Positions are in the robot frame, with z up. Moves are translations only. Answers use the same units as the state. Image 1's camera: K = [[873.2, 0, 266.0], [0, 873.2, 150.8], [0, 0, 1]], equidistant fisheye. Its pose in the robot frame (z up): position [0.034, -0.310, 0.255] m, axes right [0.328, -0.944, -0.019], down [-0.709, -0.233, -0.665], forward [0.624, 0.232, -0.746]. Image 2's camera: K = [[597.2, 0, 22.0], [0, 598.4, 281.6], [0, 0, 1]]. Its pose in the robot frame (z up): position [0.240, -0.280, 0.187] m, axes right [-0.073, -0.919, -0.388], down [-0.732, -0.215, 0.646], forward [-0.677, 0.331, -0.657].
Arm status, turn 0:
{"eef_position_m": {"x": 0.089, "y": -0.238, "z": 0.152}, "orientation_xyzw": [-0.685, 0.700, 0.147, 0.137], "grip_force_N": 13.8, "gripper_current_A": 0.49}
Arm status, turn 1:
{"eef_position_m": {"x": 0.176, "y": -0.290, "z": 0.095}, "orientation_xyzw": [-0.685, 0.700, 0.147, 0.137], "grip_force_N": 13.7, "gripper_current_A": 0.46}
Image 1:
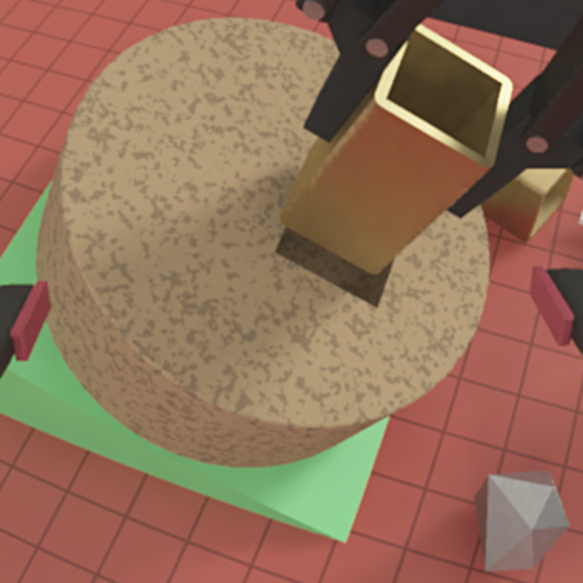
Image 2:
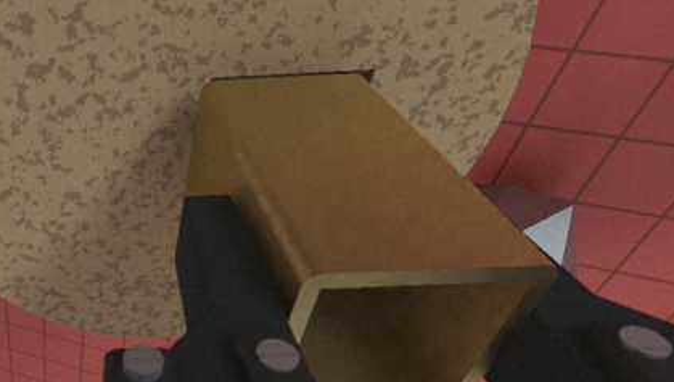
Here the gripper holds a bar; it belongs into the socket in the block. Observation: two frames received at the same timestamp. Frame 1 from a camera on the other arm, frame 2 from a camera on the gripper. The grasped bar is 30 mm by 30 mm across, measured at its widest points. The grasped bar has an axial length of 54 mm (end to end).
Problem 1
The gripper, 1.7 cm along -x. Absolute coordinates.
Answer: {"x": 0.159, "y": -0.290, "z": 0.095}
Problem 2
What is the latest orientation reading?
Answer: [-0.685, 0.700, 0.147, 0.137]
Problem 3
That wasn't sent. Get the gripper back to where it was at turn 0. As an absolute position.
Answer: {"x": 0.089, "y": -0.238, "z": 0.152}
